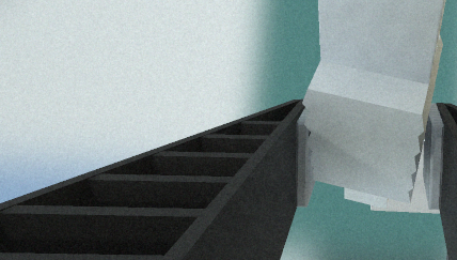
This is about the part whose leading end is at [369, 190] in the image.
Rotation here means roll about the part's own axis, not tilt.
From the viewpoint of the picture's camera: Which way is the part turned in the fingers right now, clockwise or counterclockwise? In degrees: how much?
Clockwise, 12 deg
